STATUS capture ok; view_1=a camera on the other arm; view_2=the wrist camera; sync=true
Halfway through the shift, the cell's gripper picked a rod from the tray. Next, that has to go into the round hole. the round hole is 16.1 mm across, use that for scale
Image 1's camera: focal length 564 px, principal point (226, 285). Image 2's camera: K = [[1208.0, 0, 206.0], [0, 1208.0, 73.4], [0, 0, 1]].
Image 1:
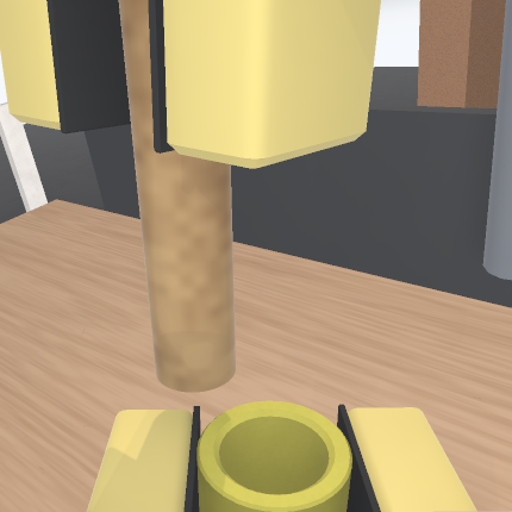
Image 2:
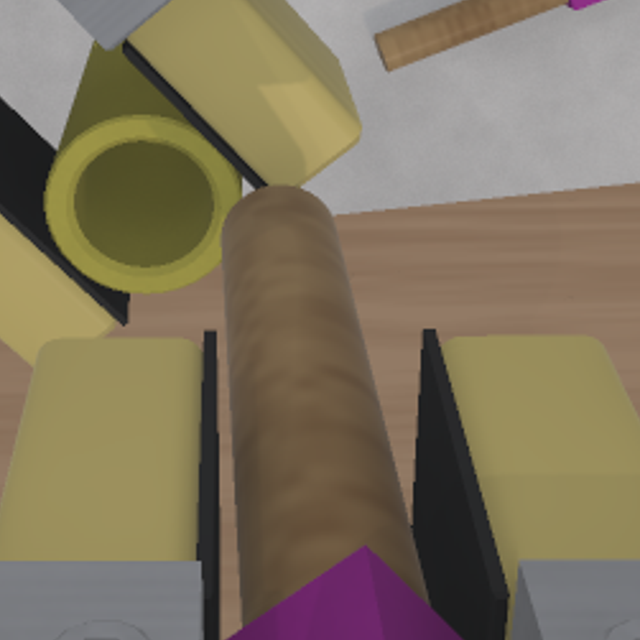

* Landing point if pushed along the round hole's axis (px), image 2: (276, 207)
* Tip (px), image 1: (195, 368)
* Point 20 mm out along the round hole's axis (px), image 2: (130, 298)
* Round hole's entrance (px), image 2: (143, 208)
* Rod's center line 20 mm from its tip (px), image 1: (188, 248)
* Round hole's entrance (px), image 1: (273, 447)
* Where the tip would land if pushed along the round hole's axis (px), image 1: (197, 406)
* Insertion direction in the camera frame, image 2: [0.02, -0.34, 0.94]
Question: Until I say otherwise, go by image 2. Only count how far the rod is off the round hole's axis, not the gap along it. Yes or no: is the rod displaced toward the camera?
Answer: Yes
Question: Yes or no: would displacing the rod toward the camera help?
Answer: No
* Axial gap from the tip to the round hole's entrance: 7.4 mm
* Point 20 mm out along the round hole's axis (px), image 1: (278, 330)
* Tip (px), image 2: (278, 237)
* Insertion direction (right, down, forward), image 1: [0.01, 0.89, 0.45]
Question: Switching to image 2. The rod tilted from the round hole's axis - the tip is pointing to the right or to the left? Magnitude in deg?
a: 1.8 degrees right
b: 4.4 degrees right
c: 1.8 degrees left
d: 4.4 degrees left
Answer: c
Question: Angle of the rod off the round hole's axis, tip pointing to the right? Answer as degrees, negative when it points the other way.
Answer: -1.8
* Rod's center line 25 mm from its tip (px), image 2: (298, 371)
